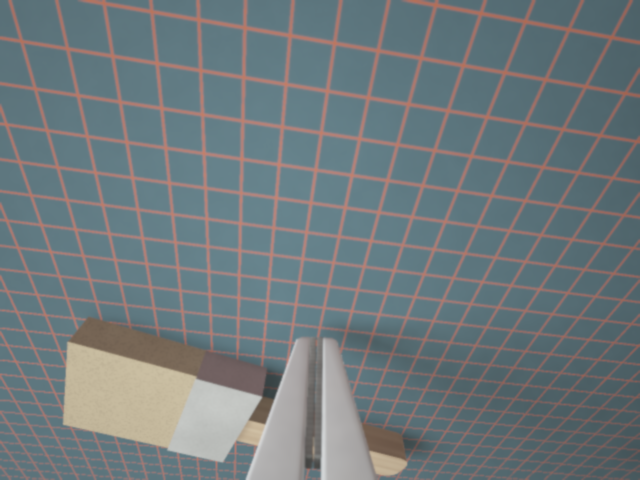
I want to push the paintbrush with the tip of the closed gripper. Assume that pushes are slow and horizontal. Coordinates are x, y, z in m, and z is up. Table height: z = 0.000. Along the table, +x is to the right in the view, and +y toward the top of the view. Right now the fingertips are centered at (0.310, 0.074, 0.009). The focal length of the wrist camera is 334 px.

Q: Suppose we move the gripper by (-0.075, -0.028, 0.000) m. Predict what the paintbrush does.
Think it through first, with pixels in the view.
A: The push goes from (316, 342) to (129, 386).
In the view, it goes mostly left.
The center of mass is at (220, 411). Projected to the push's height, it's at (218, 417).
The push's line passes above the center of mass.
Pushing left, above the center of mass, turns it counterclockwise.
Answer: It slides, and turns counterclockwise by about 20° (seen from above).

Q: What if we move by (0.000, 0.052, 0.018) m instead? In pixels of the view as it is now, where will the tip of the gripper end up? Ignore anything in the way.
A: (313, 250)

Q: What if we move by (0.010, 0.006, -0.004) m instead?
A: (344, 321)

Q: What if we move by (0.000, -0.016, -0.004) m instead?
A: (317, 361)

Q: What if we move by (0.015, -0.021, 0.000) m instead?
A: (355, 379)
